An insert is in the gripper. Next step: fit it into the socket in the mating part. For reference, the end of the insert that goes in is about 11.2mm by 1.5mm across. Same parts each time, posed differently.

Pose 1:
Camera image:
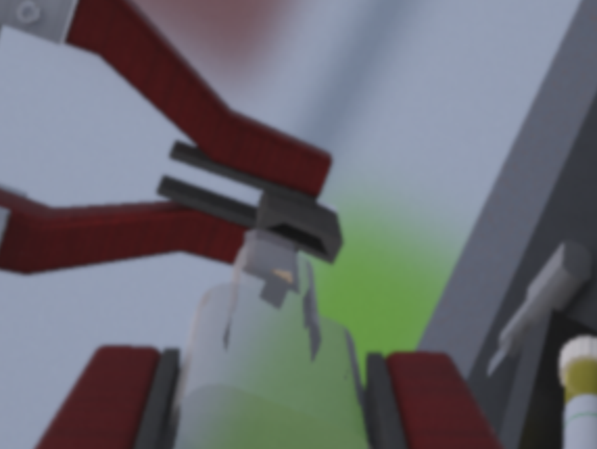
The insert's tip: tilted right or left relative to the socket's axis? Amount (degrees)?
0°
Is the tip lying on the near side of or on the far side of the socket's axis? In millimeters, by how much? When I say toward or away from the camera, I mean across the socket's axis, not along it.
near side, 3 mm
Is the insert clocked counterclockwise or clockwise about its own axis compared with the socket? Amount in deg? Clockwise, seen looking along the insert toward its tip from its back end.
counterclockwise, 2°
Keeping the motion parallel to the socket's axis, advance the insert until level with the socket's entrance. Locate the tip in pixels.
[273, 223]
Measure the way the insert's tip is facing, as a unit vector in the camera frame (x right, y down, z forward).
[0.02, -0.20, 0.98]
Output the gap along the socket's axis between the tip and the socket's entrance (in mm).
10 mm

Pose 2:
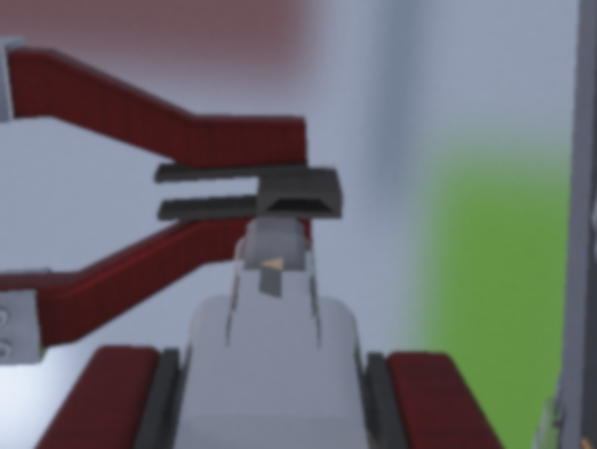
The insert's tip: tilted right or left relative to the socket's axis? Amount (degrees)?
0°
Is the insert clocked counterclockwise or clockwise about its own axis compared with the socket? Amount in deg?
0°
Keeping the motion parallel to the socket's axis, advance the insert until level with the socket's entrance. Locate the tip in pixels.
[275, 205]
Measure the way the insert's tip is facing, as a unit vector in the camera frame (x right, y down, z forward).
[0.02, -0.26, 0.97]
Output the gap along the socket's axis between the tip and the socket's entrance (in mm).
10 mm

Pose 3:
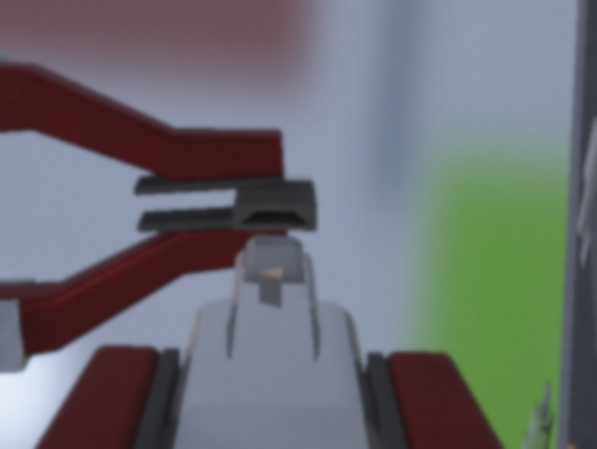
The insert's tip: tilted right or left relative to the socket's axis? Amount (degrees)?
0°
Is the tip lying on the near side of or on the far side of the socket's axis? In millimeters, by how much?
0 mm
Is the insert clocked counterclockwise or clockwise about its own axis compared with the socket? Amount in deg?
0°
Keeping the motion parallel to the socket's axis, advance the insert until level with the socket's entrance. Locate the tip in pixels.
[275, 217]
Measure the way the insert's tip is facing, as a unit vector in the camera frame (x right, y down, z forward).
[0.02, -0.20, 0.98]
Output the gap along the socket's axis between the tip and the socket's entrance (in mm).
14 mm

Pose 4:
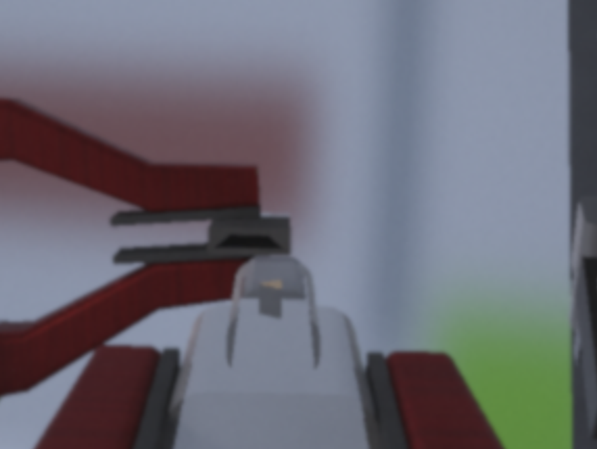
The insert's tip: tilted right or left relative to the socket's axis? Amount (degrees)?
0°
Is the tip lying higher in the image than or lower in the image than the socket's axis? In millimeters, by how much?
lower, 1 mm
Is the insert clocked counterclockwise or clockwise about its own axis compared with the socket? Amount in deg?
0°
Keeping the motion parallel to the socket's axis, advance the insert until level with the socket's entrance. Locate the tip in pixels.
[275, 247]
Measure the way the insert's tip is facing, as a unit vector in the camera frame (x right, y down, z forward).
[0.02, -0.12, 0.99]
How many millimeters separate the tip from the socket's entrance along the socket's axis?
Unclear when looking along the axis: about 5 to 25 mm. A side view would settle it.

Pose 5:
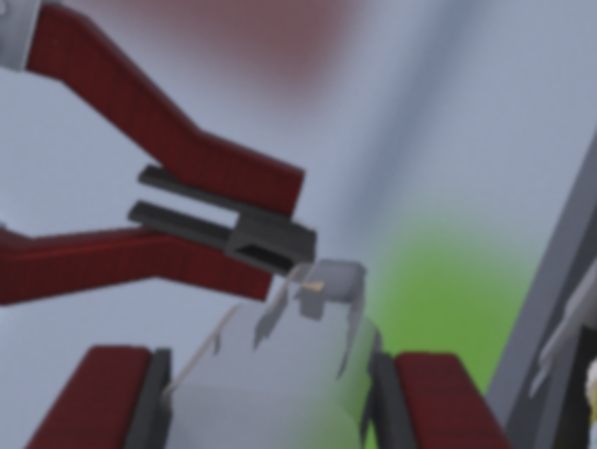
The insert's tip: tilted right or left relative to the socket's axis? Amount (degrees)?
right, 8°
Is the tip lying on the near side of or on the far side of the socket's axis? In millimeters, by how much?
near side, 2 mm
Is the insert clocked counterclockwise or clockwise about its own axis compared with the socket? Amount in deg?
counterclockwise, 20°
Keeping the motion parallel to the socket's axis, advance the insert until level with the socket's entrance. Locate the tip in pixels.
[340, 258]
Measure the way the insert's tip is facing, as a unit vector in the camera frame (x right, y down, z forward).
[0.22, -0.11, 0.97]
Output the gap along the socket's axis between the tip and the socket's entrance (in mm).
3 mm

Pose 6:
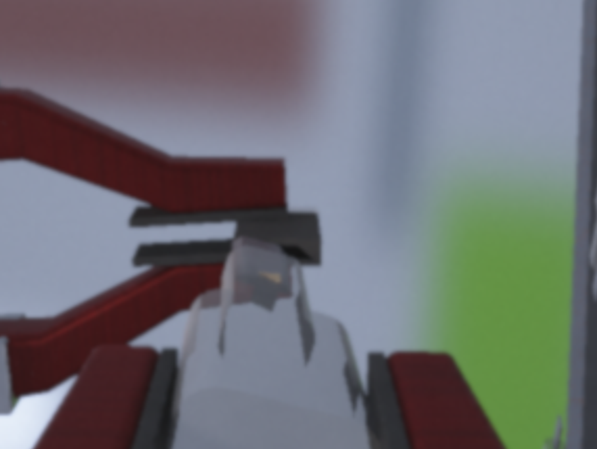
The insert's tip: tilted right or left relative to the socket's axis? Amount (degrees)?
left, 3°
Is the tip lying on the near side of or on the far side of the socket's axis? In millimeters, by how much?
near side, 2 mm
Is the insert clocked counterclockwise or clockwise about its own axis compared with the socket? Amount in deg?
clockwise, 15°
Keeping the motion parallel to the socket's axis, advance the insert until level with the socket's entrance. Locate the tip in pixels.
[260, 239]
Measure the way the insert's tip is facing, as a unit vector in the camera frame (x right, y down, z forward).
[-0.02, -0.18, 0.98]
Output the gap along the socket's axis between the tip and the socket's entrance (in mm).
3 mm

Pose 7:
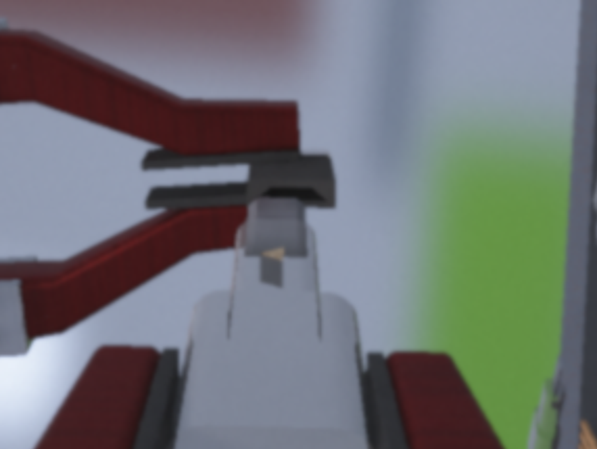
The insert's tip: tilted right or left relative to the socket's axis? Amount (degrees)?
0°
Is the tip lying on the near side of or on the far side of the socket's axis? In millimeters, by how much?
0 mm
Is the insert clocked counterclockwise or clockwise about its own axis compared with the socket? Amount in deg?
0°
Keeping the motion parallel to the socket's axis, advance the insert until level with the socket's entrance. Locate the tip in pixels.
[277, 193]
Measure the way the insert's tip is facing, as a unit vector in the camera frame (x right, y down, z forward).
[0.03, -0.33, 0.94]
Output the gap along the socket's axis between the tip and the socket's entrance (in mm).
5 mm

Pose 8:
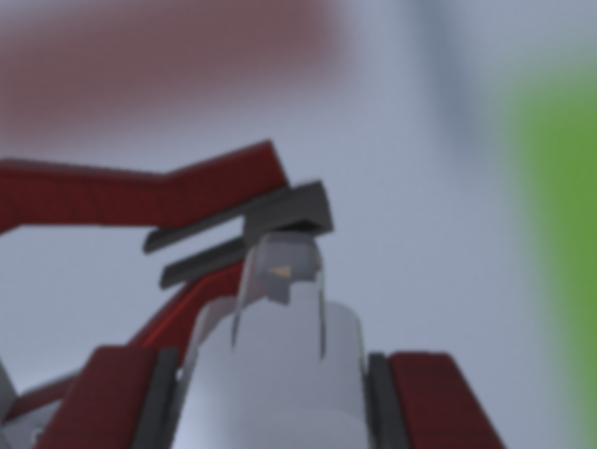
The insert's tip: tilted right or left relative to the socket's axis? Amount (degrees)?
right, 2°
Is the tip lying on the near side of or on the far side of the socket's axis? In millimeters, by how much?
0 mm
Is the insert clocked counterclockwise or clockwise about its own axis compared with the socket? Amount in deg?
clockwise, 20°
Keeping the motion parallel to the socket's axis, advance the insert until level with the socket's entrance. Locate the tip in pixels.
[288, 231]
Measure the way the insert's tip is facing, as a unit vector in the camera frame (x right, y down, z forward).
[0.06, -0.21, 0.98]
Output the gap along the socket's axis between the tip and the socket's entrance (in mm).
2 mm
